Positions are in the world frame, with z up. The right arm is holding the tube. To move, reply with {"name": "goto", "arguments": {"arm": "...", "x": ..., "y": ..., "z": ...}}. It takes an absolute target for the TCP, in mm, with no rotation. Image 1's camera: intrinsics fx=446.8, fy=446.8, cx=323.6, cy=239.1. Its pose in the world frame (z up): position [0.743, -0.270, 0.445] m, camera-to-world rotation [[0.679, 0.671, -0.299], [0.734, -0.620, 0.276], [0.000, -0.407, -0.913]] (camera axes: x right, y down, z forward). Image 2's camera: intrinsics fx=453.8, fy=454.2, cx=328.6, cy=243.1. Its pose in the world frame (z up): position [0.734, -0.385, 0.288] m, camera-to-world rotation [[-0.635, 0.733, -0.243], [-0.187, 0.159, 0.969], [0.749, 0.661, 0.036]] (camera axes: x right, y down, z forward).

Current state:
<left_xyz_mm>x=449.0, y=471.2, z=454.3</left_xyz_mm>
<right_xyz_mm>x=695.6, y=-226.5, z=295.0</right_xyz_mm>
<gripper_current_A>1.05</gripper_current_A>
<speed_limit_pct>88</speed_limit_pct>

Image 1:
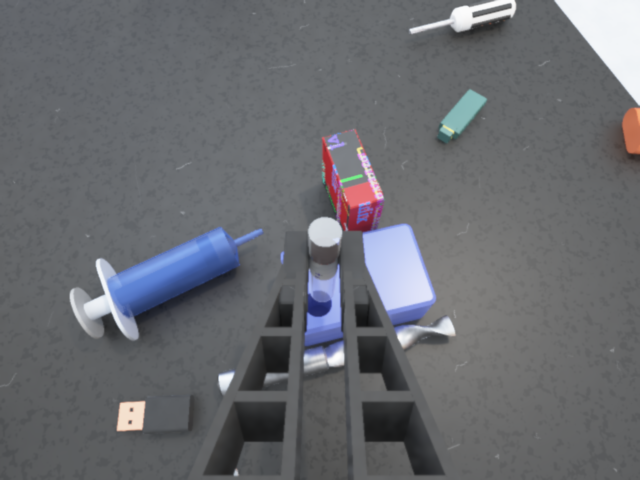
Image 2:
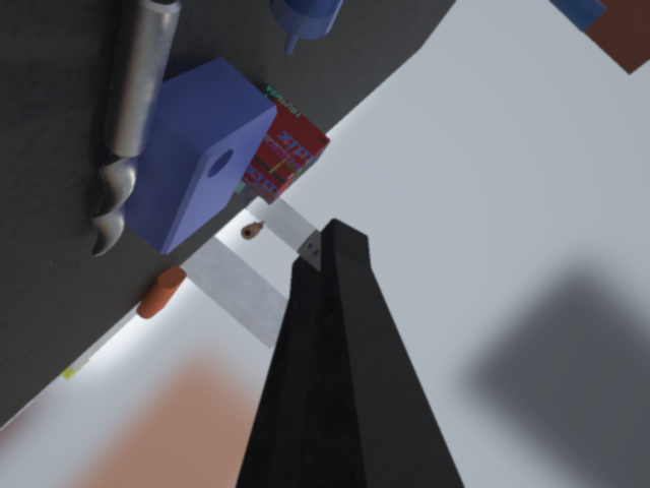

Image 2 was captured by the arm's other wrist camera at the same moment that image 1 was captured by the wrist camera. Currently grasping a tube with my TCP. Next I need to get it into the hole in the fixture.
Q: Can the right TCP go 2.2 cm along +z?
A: {"name": "goto", "arguments": {"arm": "right", "x": 695.6, "y": -226.5, "z": 317.0}}
